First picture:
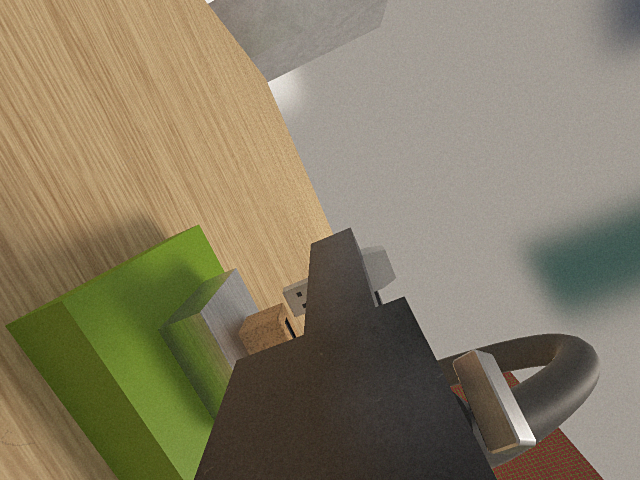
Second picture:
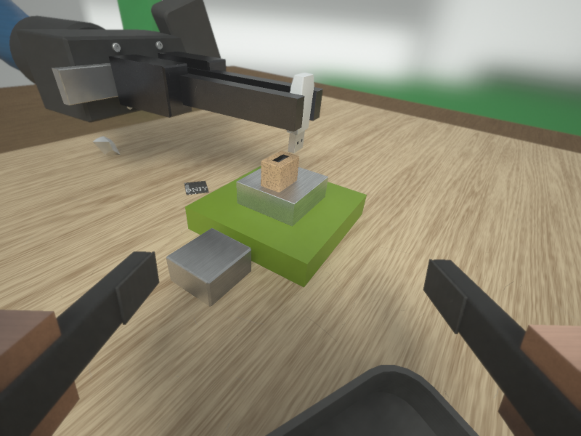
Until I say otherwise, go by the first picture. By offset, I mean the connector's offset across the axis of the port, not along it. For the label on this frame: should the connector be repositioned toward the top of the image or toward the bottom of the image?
Bottom

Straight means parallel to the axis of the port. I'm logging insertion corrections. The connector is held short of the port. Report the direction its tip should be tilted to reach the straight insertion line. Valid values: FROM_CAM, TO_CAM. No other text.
FROM_CAM

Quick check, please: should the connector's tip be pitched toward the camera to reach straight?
No

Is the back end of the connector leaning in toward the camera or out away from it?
away
